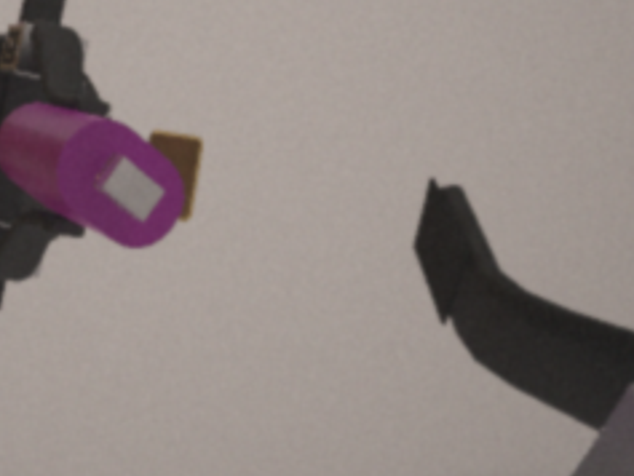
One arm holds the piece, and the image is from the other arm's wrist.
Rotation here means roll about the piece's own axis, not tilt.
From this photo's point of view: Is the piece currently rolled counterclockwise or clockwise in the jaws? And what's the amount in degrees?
Clockwise, 26°
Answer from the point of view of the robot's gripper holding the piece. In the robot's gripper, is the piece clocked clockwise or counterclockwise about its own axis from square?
Counterclockwise
